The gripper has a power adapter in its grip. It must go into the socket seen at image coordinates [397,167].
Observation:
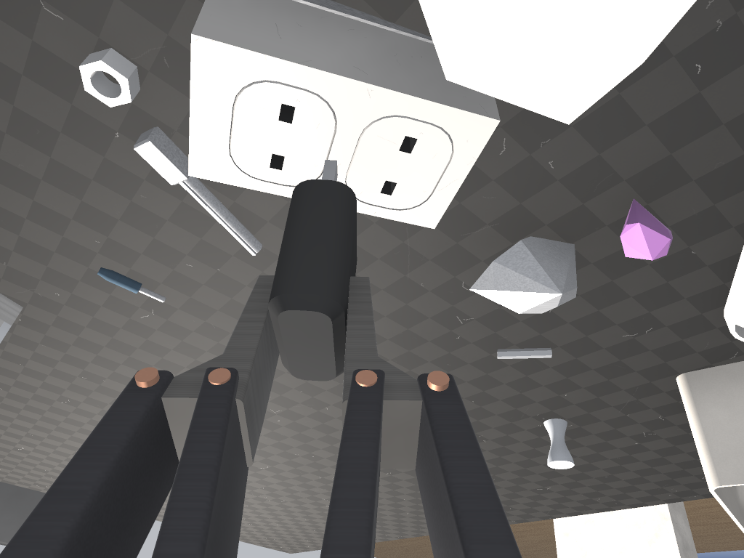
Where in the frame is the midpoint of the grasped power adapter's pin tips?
(332, 190)

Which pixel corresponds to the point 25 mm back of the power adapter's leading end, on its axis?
(325, 243)

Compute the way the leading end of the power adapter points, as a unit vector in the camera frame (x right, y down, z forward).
[0.05, -0.79, 0.61]

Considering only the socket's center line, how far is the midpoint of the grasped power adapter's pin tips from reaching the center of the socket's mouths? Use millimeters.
15.0 mm

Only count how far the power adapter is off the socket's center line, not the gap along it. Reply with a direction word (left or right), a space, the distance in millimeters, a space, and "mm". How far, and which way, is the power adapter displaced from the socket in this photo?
left 23.6 mm

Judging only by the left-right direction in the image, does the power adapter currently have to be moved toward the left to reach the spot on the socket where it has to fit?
No

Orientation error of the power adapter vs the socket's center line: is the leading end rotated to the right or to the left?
Right

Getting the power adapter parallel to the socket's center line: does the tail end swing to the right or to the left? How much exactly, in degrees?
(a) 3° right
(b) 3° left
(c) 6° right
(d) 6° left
a

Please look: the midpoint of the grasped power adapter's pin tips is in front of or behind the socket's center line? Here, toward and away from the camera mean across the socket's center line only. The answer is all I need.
In front

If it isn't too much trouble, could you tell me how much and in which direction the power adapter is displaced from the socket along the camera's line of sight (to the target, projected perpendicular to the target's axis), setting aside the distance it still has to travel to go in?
1.8 mm toward the camera

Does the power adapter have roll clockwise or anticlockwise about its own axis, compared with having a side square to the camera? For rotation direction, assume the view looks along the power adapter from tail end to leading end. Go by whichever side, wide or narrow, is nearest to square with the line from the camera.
Anticlockwise

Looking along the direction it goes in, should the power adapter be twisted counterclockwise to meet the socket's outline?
No.

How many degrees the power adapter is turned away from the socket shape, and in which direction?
16° counterclockwise
